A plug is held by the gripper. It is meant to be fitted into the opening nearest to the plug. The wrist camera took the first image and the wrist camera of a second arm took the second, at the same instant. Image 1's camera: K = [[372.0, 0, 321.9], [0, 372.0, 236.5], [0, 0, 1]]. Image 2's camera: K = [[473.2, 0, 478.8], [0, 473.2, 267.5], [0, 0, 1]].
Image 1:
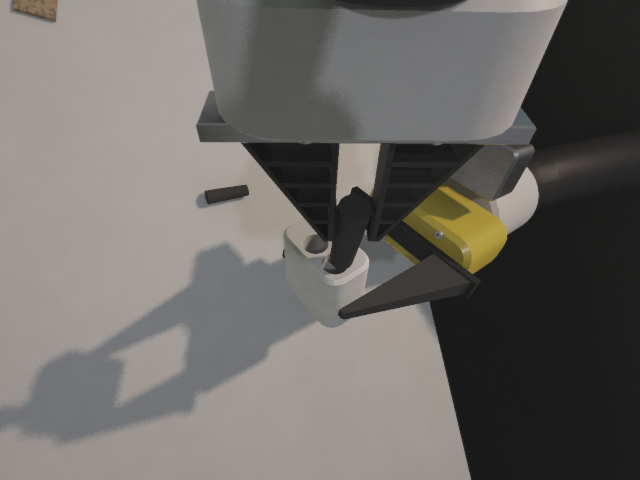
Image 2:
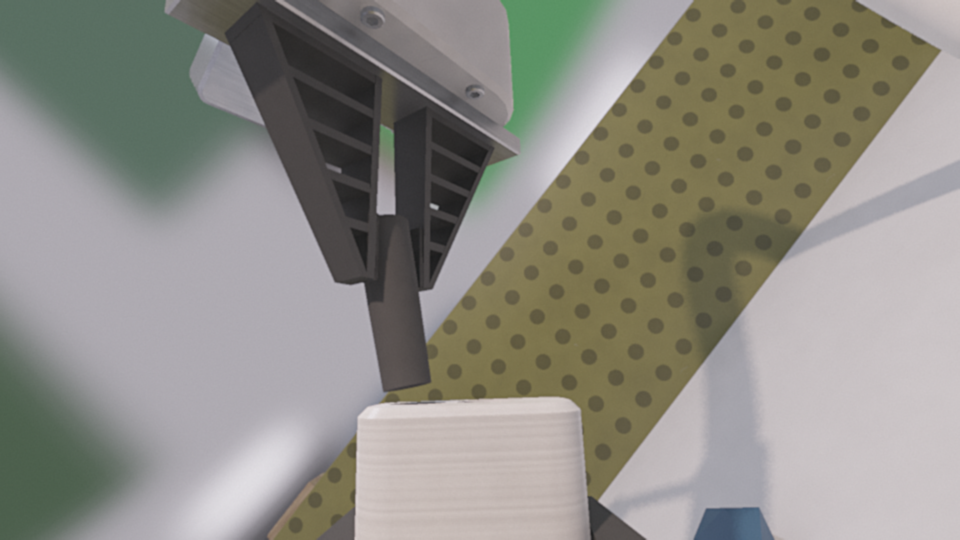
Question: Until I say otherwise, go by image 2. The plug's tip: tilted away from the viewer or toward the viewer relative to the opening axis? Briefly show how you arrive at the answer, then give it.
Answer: If it were straight, the plug would be seen about 89° from end-on
It's seen about 94° from end-on
Its tail end leans 94 - 89 = 5° away from the viewer, so its tip points toward the viewer
=> Toward
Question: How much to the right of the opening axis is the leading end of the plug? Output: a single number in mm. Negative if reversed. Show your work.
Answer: Tip at (407, 387), opening at (417, 403)
Gap along the axis ≈ 3.5 mm
Pushed straight in, it lands at (407, 404)
Its miss has a component of 10.4 px to the left
Scale that way ≈ 4.76 px/mm
Offset = 10.4 / 4.76 = 2.2 mm
=> -2.2
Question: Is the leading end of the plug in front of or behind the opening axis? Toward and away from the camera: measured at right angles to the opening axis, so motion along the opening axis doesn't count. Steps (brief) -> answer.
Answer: Image 2: tip at (407, 387), opening at (417, 403)
Image 1: tip at (341, 259), opening at (334, 263)
Let g be the gap along the axis, d the offset away from image 2's camera, and s the offset to the right in image 2
s ≈ -2.2 mm
In image 2 it looks 3.4 mm out along the axis: 1.0 g + 0.04 d = 3.4
In image 1 it looks 2.1 mm out along the axis: 0.62 g - 0.62 d + 0.48 s = 2.1
Solving: g = 3.5 mm, d = -1.6 mm
=> In front
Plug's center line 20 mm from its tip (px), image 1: (348, 234)
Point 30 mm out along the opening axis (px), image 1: (338, 215)
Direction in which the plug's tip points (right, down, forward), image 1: [-0.09, 0.54, 0.84]
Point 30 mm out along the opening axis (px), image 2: (417, 267)
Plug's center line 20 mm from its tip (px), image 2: (393, 297)
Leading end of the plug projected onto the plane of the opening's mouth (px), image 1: (340, 264)
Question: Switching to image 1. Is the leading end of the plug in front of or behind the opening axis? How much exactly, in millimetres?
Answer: 0.1 mm in front
